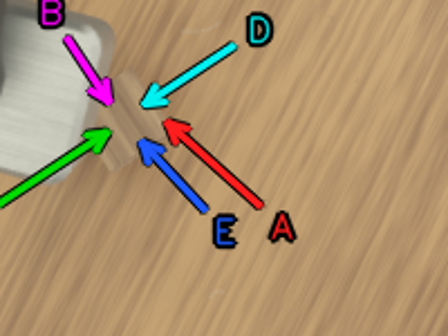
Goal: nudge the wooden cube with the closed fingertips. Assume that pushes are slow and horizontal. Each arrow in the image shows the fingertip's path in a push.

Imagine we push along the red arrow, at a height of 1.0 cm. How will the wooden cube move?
It slides, and turns counterclockwise by about 30° (seen from above).
